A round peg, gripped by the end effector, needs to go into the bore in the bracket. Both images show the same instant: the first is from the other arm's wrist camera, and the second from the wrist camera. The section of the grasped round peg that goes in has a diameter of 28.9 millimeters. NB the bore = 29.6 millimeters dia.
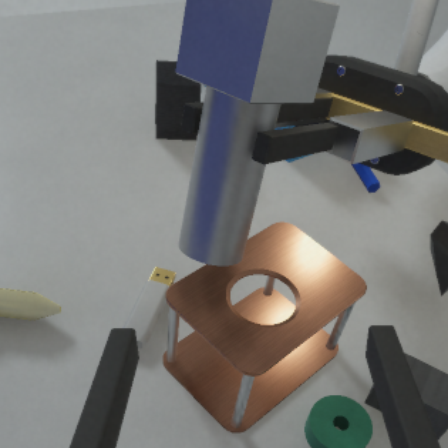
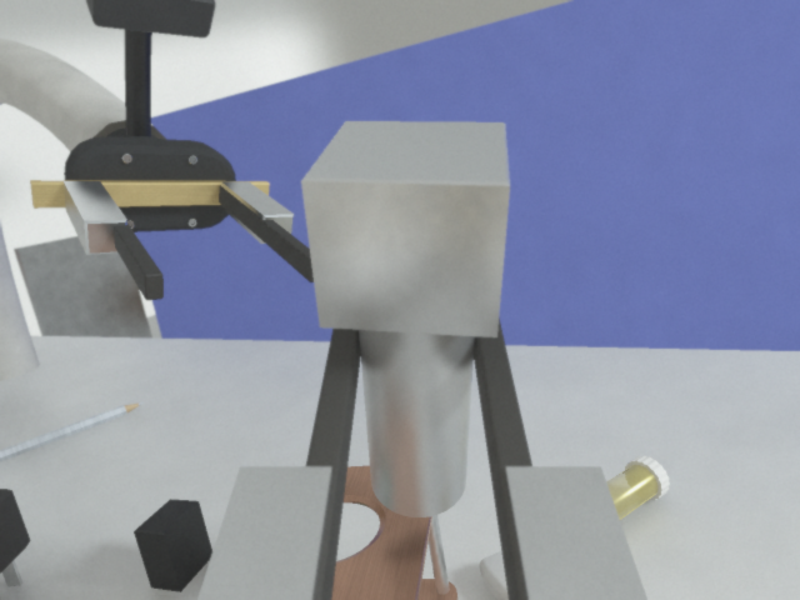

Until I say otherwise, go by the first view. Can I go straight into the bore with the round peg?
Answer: No. Tilt the round peg's back end 3° left and 20° to the near side, pivoting on its leading end. Shift the round peg 27 mm right and 11 mm to the near side. Then guide it straight in.
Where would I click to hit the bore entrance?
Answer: x=263, y=296
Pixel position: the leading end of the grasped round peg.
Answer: x=210, y=249
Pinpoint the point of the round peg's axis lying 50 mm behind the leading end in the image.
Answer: x=235, y=135
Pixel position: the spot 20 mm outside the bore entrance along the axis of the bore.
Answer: x=271, y=265
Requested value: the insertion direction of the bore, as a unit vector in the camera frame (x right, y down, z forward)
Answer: [-0.12, 0.61, 0.78]
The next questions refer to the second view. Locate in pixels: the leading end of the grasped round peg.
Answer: x=418, y=476
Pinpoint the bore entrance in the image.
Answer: x=331, y=527
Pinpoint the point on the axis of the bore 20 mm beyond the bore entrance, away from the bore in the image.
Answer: x=319, y=469
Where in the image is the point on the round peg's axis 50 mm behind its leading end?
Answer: x=416, y=345
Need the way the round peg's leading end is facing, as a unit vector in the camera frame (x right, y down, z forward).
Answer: [0.03, 0.84, 0.55]
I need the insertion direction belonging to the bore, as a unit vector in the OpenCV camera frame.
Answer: [0.16, 0.96, 0.24]
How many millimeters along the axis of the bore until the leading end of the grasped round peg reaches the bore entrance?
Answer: 11 mm
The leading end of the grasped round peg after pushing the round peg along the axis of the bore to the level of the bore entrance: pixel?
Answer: x=423, y=509
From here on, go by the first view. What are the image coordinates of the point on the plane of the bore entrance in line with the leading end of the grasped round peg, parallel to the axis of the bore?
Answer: x=208, y=267
